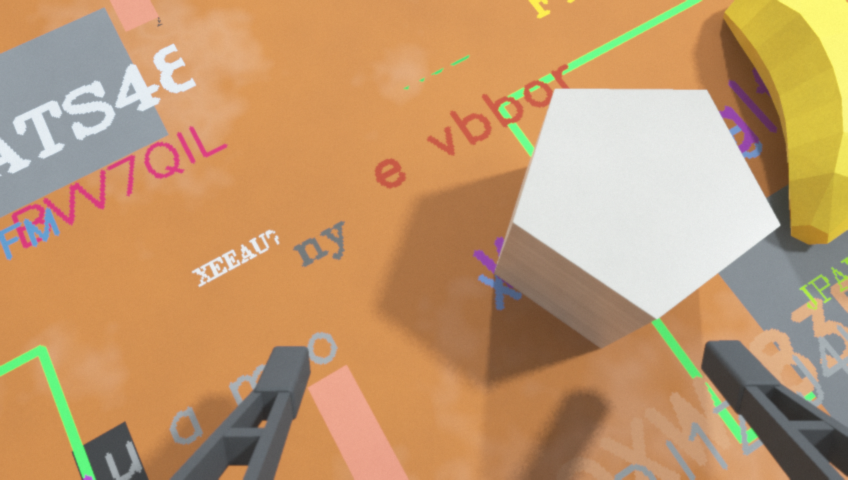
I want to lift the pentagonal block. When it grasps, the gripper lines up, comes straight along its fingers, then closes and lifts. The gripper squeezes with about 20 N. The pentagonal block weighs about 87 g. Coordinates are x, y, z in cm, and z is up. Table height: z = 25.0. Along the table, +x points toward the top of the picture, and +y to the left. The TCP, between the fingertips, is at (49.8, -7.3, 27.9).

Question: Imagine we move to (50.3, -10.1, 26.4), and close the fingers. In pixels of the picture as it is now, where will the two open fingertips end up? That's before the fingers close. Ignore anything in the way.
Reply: (433, 347) and (785, 342)

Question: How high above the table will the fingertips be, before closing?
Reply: 1.4 cm

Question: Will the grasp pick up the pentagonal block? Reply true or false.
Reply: false
